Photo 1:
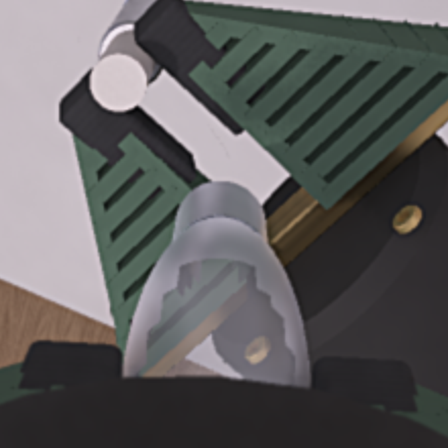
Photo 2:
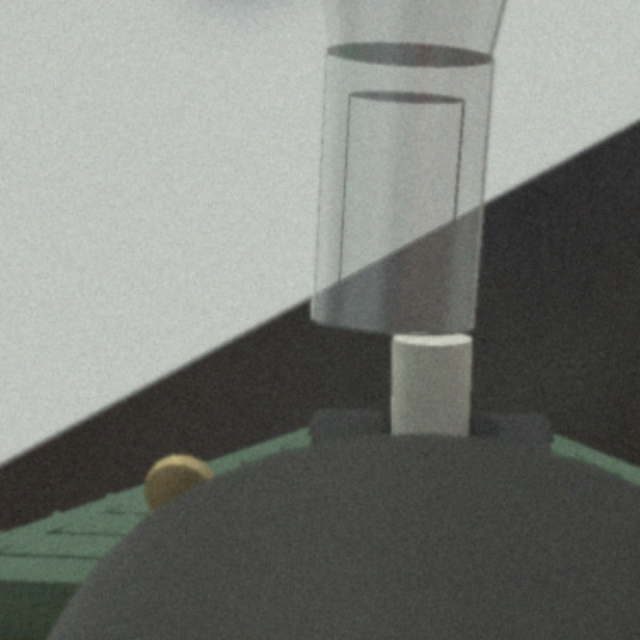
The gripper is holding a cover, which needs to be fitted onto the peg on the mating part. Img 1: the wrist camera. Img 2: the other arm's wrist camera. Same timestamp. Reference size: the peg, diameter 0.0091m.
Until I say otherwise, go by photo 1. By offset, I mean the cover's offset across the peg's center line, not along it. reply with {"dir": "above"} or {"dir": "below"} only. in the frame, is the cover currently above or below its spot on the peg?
{"dir": "below"}
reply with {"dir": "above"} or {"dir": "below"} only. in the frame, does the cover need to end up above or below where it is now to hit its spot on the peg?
{"dir": "above"}
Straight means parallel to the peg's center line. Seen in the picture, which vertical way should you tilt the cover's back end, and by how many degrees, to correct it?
Down, 3°
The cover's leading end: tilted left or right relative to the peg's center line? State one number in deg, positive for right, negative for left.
0
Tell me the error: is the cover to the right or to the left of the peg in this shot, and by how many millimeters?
To the right, 17.0 millimeters
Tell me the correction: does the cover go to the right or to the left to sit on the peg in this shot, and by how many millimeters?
To the left, 17.0 millimeters
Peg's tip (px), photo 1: x=118, y=83
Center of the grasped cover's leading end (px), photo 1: x=220, y=224
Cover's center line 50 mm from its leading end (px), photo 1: x=217, y=327
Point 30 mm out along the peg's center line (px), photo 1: x=97, y=126
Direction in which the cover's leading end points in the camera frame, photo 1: [0.08, -0.32, 0.94]
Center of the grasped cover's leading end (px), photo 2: x=392, y=324
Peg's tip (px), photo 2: x=432, y=338
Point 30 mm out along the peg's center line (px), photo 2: x=438, y=66
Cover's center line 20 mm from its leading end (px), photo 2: x=407, y=89
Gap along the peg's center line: 5.9 mm
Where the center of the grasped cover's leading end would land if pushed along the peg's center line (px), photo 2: x=391, y=389
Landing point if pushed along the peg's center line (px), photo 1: x=221, y=213
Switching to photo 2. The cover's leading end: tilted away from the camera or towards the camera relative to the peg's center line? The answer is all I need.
Towards
